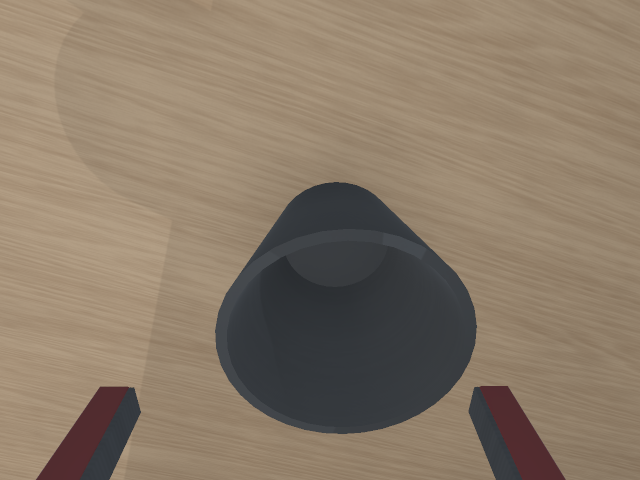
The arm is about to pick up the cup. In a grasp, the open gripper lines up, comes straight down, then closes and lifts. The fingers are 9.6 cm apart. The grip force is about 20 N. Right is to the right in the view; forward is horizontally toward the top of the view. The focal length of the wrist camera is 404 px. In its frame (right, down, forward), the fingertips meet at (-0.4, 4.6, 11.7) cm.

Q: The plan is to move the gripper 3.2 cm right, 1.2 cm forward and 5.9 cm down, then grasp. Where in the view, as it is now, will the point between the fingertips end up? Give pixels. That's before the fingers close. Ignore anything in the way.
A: (386, 259)

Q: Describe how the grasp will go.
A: A finger hits the cup on the way in.
